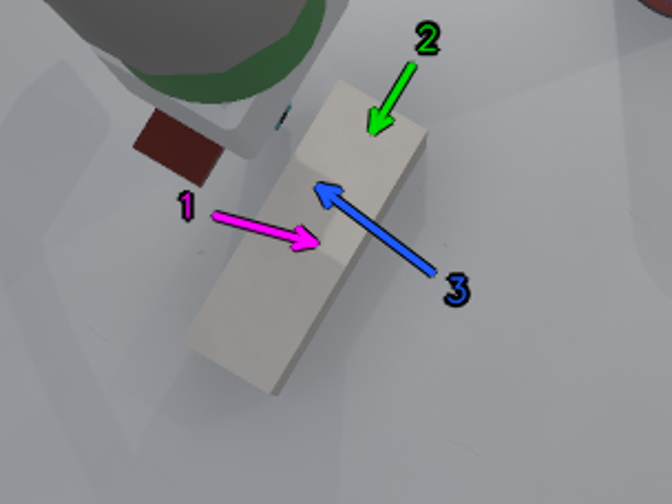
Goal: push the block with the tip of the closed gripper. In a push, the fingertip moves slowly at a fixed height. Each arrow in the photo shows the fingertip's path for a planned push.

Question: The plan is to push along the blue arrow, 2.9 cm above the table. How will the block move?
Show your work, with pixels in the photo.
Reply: The push goes from (432, 272) to (319, 187).
In the photo, it goes mostly left.
The center of mass is at (308, 240). Projected to the push's height, it's at (305, 236).
The push's line passes above the center of mass.
Pushing left, above the center of mass, turns it counterclockwise.
Answer: It slides, and turns counterclockwise by about 25° (seen from above).
